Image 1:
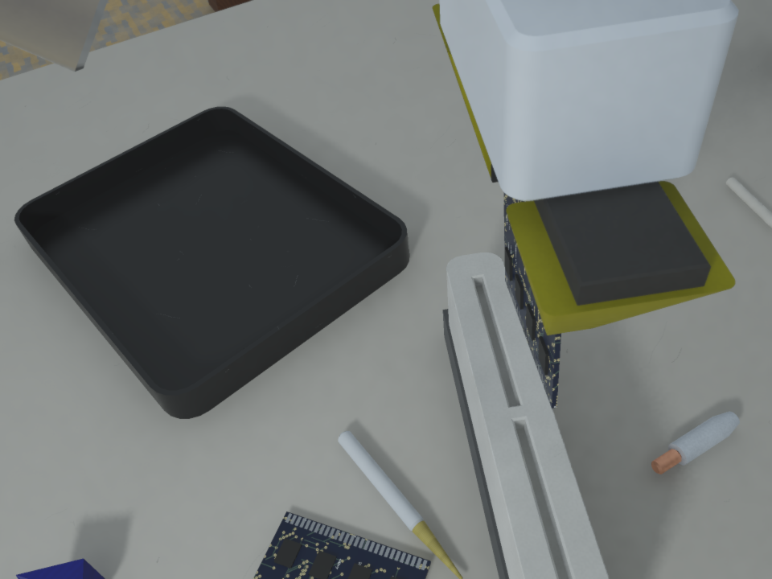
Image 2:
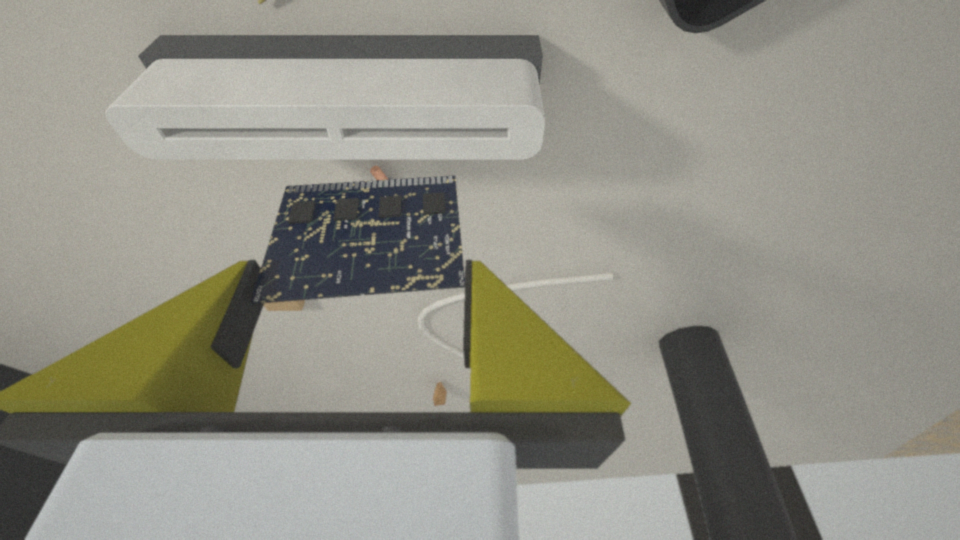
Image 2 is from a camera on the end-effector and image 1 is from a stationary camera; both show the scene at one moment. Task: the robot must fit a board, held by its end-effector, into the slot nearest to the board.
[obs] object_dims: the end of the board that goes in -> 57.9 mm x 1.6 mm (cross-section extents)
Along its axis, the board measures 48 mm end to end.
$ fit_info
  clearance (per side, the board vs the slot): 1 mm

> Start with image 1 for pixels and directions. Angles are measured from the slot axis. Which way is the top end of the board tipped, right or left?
It's tipped left.
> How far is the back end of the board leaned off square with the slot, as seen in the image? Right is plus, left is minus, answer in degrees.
-3°
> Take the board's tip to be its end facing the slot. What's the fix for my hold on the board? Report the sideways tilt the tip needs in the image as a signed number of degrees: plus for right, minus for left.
-3°
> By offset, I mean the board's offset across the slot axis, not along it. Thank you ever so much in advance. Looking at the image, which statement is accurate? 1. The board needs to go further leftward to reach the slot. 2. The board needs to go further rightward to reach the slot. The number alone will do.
1
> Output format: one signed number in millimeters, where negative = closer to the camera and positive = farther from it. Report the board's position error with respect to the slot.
-15
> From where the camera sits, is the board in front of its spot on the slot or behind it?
in front
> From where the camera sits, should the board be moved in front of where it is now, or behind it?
behind
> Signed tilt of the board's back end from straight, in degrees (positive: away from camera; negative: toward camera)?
+5°
